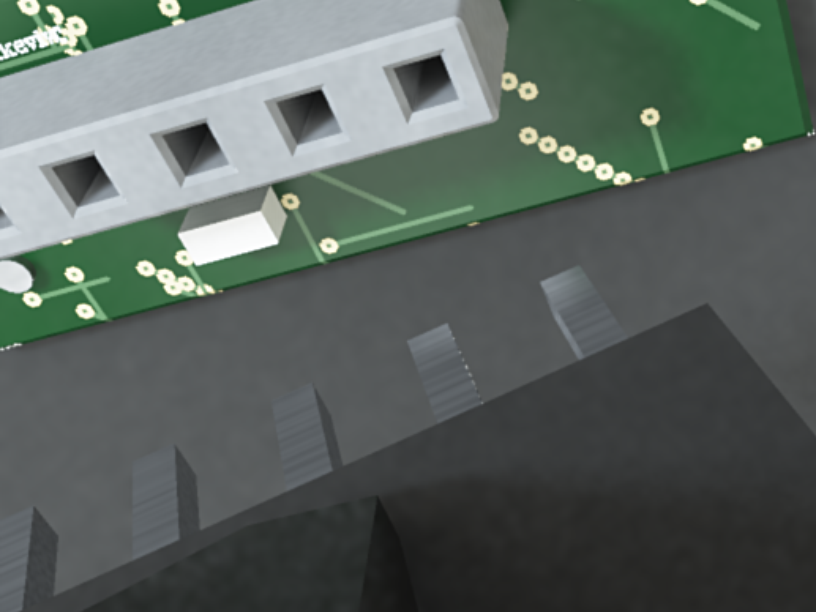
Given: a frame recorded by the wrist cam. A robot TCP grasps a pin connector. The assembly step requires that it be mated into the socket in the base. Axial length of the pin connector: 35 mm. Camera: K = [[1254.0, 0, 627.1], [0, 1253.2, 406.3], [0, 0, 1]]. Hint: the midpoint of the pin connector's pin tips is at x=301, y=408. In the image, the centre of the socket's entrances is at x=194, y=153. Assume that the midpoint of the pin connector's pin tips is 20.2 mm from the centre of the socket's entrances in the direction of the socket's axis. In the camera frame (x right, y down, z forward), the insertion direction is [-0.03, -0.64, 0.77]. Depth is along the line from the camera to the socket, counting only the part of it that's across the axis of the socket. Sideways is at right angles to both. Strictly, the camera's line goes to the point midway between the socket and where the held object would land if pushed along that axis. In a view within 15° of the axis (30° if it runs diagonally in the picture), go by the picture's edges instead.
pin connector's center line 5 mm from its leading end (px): x=311, y=457
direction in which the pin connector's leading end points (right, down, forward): [-0.31, -0.51, 0.80]
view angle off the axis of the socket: 33°
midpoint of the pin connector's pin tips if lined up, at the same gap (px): x=103, y=341
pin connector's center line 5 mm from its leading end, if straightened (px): x=285, y=470
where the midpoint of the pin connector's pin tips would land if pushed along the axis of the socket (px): x=352, y=215
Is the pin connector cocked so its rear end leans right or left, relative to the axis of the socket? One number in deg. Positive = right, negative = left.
12
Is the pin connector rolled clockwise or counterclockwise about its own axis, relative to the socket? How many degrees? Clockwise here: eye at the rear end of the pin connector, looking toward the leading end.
0°
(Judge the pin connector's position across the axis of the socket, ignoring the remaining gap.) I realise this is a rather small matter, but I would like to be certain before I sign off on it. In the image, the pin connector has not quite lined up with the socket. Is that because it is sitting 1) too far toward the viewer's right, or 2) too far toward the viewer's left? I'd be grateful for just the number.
1
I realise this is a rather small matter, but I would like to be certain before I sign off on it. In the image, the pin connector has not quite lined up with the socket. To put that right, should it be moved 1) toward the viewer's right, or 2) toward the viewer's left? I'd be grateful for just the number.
2
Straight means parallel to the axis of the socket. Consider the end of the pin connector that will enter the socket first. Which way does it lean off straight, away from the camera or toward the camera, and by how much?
Away from the camera, 14°
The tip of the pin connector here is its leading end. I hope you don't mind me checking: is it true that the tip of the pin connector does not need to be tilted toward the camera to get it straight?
No
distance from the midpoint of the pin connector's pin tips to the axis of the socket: 10.7 mm
